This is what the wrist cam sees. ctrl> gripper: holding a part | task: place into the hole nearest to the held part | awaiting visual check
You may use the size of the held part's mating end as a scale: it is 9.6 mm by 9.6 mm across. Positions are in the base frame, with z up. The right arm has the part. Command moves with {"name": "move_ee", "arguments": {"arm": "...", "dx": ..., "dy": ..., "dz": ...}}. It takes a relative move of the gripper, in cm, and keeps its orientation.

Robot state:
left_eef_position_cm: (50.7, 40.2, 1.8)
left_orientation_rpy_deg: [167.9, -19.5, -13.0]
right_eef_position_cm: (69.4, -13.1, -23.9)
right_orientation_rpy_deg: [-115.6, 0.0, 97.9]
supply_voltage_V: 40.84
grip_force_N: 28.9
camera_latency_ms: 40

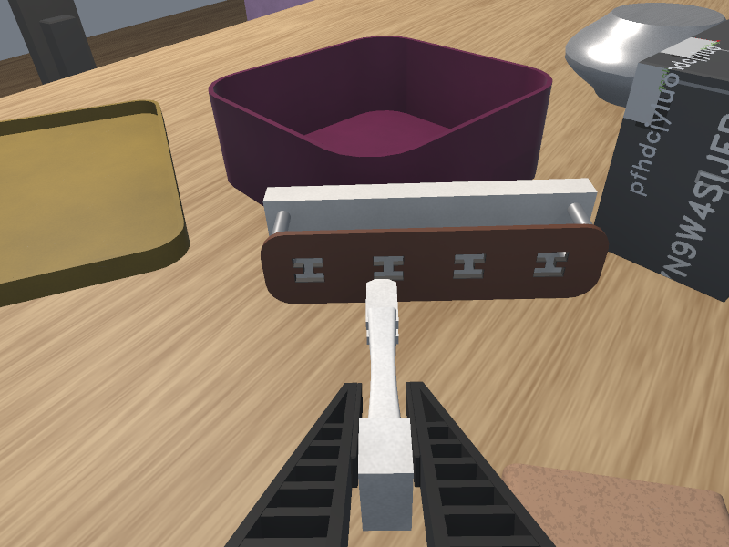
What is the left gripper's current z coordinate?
1.8
